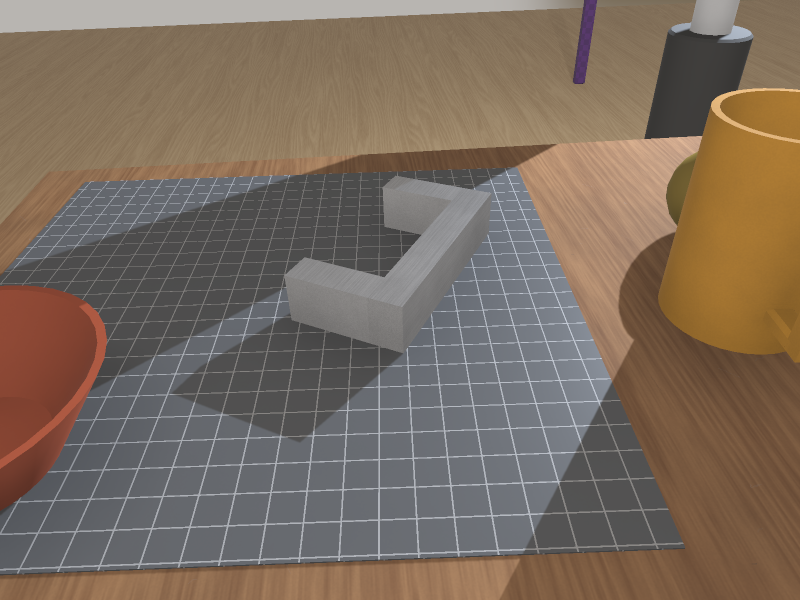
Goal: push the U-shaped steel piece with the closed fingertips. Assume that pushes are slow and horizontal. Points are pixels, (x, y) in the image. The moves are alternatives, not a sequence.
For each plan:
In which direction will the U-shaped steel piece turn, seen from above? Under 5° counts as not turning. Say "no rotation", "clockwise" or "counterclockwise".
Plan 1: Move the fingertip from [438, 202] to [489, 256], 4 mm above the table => clockwise
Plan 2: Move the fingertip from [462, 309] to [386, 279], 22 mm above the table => clockwise
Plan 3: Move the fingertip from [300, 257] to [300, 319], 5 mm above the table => counterclockwise
